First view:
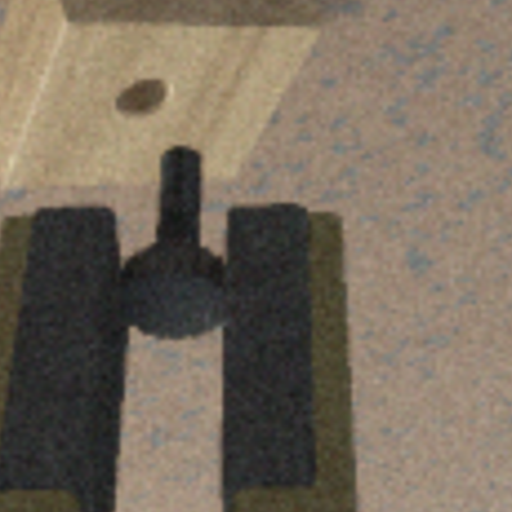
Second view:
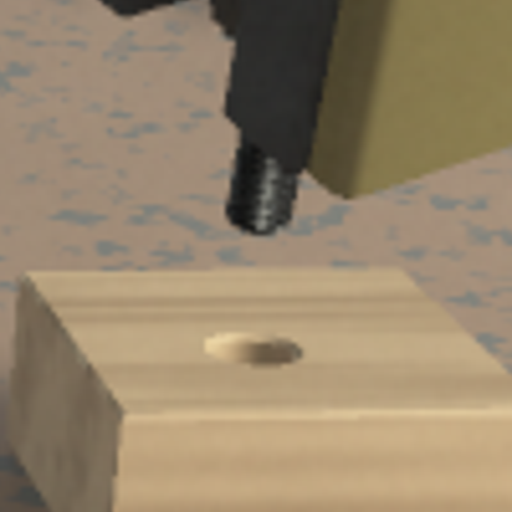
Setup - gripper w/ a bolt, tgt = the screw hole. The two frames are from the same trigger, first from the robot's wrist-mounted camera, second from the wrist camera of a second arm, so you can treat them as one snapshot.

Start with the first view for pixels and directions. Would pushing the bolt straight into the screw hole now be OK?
Not yet. Tilt the bolt's rear end 16° to the right and 14° further from the camera, pivoting on its tip. Move the bolt 0.002 m to the left and 0.001 m nearer to the camera. Then push it straight in.
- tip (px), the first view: (182, 159)
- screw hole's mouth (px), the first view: (144, 98)
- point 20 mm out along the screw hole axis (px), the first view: (193, 232)
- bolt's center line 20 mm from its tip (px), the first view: (175, 291)
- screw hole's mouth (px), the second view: (254, 349)
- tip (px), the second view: (258, 216)
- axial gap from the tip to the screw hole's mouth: 0.010 m
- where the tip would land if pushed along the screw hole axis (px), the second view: (245, 340)
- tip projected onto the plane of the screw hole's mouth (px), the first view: (159, 97)
